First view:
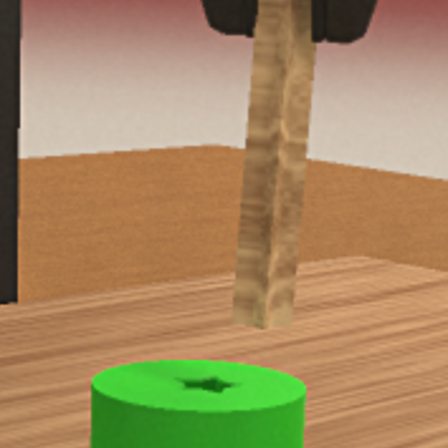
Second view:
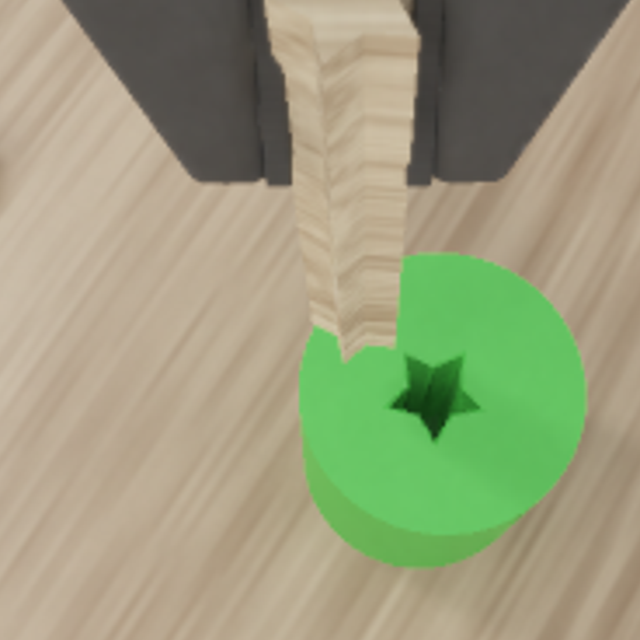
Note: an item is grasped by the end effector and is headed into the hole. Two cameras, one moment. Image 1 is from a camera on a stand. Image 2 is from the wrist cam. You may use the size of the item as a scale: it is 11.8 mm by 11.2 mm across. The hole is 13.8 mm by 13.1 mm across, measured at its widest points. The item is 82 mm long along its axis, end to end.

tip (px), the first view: [260, 323]
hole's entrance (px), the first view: [206, 384]
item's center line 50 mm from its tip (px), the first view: [282, 65]
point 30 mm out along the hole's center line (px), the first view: [211, 236]
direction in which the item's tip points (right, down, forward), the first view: [-0.08, 0.97, 0.22]
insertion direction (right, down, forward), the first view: [-0.04, 0.97, 0.23]
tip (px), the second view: [357, 322]
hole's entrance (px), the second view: [435, 392]
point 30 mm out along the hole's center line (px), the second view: [457, 332]
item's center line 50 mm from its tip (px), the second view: [353, 173]
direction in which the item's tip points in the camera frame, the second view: [0.03, 0.31, 0.95]
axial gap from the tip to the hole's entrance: 14.7 mm
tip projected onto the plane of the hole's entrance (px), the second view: [354, 352]
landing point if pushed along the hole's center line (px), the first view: [257, 396]

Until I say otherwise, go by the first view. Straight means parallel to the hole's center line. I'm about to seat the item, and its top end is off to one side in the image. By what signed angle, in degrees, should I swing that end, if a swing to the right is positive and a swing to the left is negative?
-2.2°

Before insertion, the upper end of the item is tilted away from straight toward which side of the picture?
Right

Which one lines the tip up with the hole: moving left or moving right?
left

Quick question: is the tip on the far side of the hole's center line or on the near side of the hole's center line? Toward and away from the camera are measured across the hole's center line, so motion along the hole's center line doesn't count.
near side

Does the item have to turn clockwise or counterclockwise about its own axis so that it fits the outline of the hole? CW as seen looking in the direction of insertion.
counterclockwise
